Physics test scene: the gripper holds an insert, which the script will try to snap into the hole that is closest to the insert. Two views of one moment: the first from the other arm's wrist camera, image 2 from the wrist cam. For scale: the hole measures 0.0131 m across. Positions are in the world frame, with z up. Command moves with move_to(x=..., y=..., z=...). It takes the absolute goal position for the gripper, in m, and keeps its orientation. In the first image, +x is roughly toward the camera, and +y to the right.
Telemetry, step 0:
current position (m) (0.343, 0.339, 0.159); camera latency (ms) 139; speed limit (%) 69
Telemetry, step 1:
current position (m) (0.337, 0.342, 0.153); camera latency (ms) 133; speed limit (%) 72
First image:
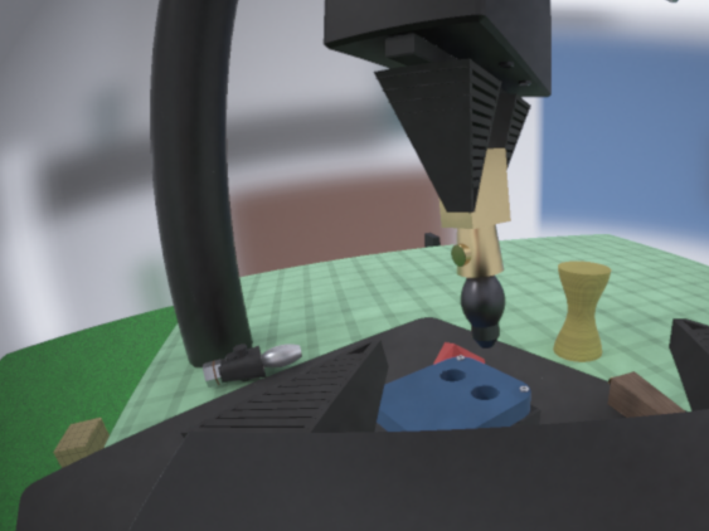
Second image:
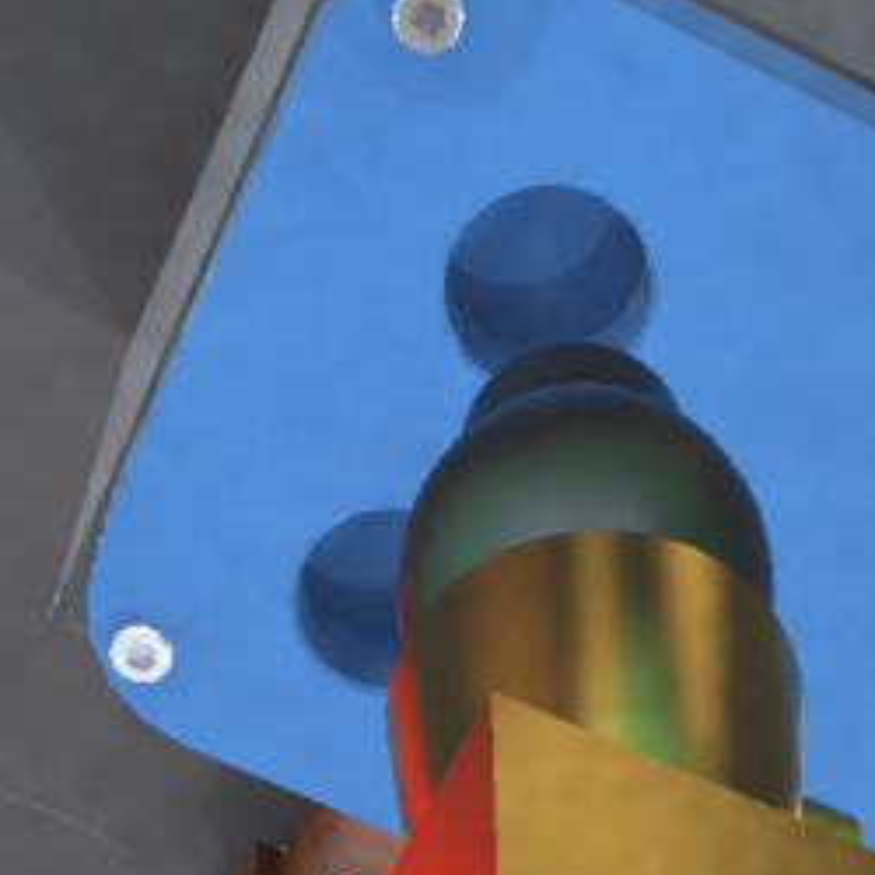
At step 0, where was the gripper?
(0.343, 0.339, 0.159)

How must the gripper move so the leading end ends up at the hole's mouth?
move_to(x=0.336, y=0.341, z=0.129)
